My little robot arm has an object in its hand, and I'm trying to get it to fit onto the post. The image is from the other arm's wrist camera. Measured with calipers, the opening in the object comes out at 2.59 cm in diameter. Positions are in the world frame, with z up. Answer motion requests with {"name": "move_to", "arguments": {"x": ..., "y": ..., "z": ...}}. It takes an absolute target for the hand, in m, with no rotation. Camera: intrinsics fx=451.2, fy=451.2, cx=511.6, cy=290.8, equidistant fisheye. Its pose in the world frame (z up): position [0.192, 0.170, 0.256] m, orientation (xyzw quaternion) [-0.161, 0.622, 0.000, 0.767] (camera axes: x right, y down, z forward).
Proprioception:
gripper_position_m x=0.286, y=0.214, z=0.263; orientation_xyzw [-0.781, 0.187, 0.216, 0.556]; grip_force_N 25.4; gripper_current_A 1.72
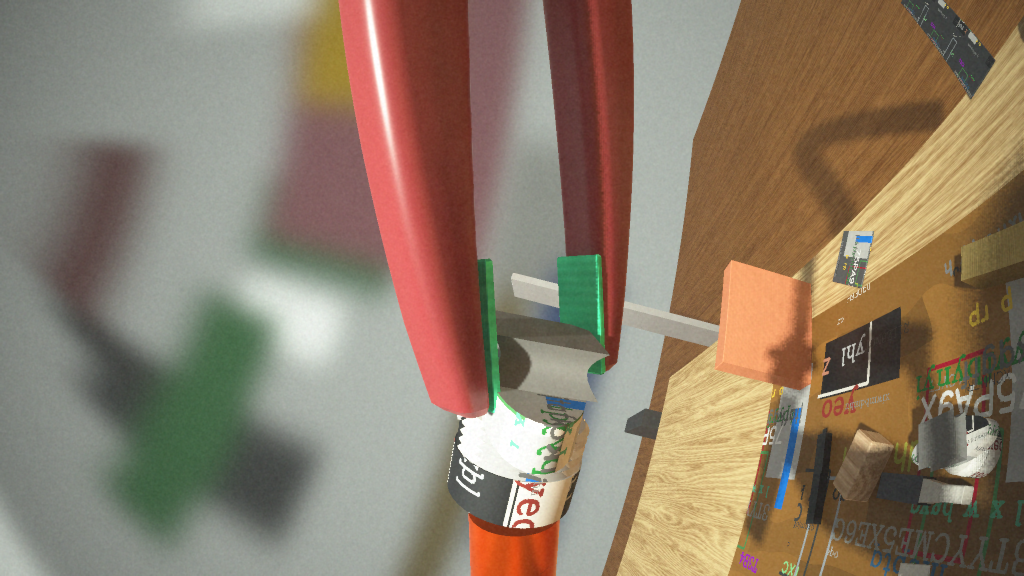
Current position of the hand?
x=0.286, y=0.214, z=0.263
